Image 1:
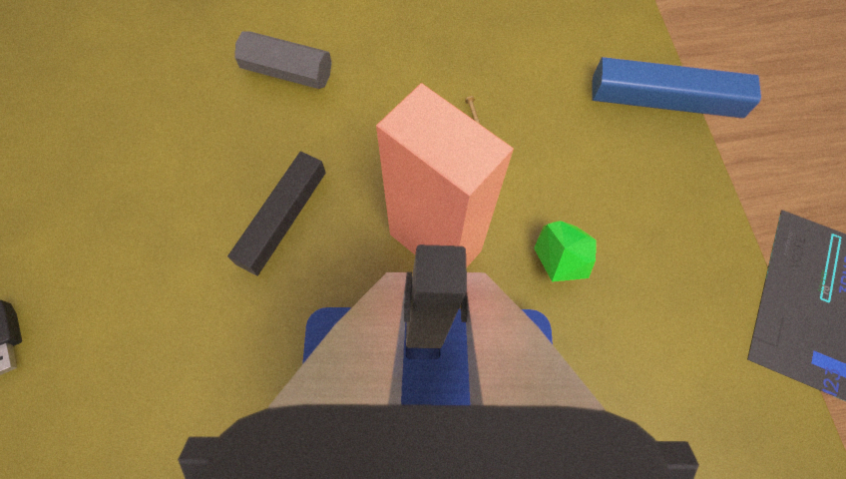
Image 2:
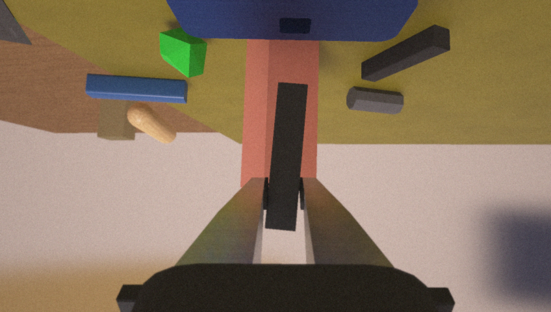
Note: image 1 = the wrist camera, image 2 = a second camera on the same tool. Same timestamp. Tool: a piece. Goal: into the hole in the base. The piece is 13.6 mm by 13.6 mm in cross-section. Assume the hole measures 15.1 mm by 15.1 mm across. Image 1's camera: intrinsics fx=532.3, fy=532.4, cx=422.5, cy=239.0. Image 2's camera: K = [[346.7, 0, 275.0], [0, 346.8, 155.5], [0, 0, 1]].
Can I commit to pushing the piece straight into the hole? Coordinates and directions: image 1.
Not yet. Swing the piece's rear end 3.3 deg left and 2.3 deg down in the image, pivoting on its tip. Move the piece 2 mm up in the image. Then slide it straight in.
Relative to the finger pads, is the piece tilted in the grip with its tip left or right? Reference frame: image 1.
Left
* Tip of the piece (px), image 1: (424, 330)
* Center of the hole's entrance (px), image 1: (422, 341)
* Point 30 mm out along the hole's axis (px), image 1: (423, 326)
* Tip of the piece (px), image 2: (292, 87)
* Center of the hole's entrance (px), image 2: (295, 26)
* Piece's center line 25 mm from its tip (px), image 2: (288, 140)
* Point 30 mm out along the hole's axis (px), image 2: (293, 85)
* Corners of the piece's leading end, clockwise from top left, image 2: (278, 81), (308, 84), (306, 92), (278, 90)
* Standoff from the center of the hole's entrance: 31 mm
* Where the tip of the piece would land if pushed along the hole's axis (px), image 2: (294, 24)
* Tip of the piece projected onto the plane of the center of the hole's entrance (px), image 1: (423, 345)
